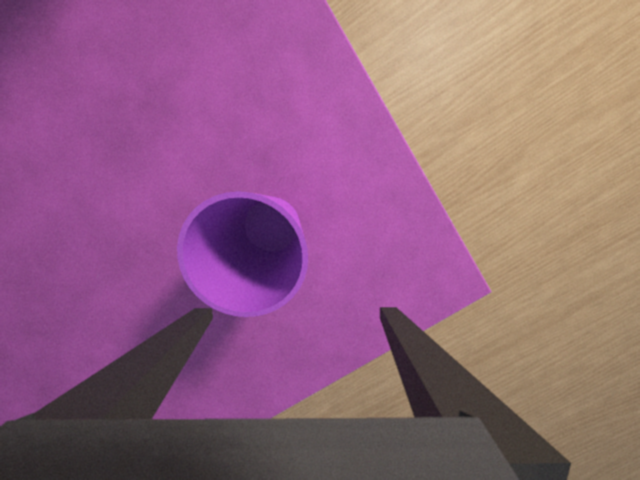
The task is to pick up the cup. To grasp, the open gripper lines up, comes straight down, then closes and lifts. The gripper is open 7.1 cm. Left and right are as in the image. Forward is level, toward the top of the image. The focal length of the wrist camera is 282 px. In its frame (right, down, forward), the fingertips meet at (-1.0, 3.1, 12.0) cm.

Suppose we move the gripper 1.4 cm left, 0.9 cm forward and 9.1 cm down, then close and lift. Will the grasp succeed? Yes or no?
Yes

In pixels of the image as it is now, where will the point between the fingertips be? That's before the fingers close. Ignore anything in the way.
(286, 240)
